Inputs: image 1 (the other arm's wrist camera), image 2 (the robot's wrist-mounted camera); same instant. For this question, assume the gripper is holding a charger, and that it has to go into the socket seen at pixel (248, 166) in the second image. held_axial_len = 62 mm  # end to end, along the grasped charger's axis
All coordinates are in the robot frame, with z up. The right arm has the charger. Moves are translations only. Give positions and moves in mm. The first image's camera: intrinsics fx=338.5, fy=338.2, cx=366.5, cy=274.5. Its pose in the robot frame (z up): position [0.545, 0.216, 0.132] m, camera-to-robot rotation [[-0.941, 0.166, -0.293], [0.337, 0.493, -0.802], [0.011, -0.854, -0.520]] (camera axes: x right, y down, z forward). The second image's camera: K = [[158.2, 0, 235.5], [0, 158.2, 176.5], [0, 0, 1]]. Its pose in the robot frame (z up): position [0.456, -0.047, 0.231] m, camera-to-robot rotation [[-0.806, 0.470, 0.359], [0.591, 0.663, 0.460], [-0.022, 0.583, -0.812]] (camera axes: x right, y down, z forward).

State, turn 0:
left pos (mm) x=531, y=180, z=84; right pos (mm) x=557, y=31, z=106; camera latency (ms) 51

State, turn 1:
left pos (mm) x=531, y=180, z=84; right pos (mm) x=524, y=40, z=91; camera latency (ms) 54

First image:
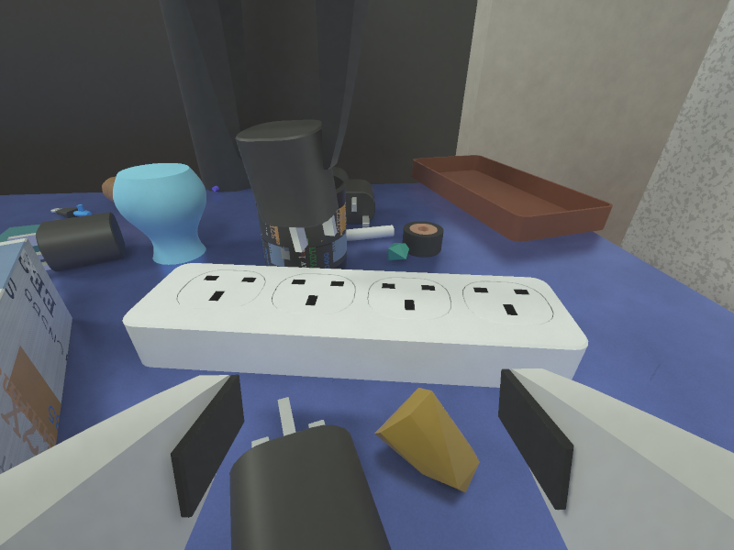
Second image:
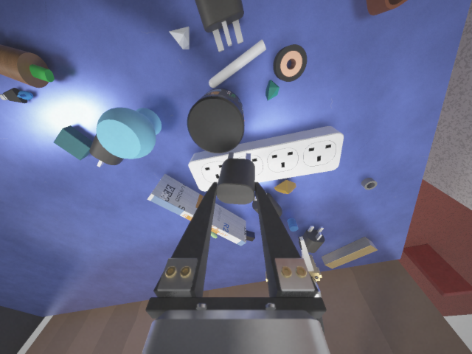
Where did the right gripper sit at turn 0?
x=557, y=31, z=106
